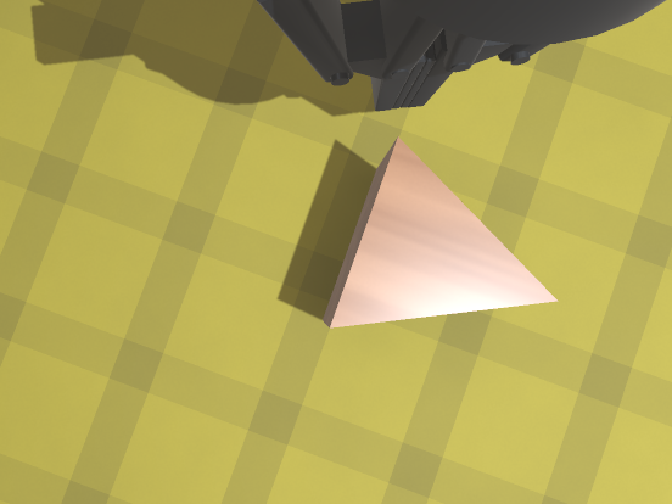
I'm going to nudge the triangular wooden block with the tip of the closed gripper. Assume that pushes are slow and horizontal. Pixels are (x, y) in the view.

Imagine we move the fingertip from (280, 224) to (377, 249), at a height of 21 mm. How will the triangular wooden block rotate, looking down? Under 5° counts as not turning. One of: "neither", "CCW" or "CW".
neither
